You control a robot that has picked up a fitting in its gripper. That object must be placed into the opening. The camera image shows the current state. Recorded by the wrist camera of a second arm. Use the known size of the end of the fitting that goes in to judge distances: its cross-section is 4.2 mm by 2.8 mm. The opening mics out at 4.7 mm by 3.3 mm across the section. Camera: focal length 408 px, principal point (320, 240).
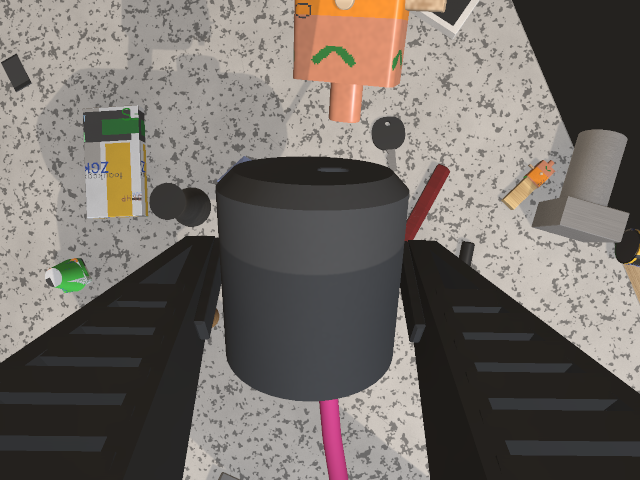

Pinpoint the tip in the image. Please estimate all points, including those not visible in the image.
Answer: (344, 120)

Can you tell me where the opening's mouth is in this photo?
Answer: (333, 169)

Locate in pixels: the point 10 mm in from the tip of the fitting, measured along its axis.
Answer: (350, 34)

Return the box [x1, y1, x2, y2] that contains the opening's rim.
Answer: [317, 167, 350, 172]

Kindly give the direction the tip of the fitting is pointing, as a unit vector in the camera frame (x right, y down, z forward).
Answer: [-0.05, 0.89, 0.46]

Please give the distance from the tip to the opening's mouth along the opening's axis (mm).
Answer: 7 mm

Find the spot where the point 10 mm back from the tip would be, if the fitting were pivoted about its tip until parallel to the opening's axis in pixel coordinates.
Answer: (347, 35)

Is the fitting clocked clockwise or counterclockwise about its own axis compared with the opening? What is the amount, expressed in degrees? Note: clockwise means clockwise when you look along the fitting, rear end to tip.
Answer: Clockwise, 19°

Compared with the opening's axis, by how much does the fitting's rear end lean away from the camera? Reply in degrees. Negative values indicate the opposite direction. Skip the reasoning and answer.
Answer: -7

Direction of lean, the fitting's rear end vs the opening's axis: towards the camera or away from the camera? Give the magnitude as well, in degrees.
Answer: Towards, 7°

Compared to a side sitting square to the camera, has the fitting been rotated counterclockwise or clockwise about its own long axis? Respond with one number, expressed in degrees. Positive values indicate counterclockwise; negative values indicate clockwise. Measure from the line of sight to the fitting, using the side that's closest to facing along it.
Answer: -15

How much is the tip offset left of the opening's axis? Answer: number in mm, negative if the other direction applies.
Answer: -1

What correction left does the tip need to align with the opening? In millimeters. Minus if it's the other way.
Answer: 1

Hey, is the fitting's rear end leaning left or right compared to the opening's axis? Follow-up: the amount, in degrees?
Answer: Right, 2°

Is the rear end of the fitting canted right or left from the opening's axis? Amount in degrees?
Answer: Right, 2°
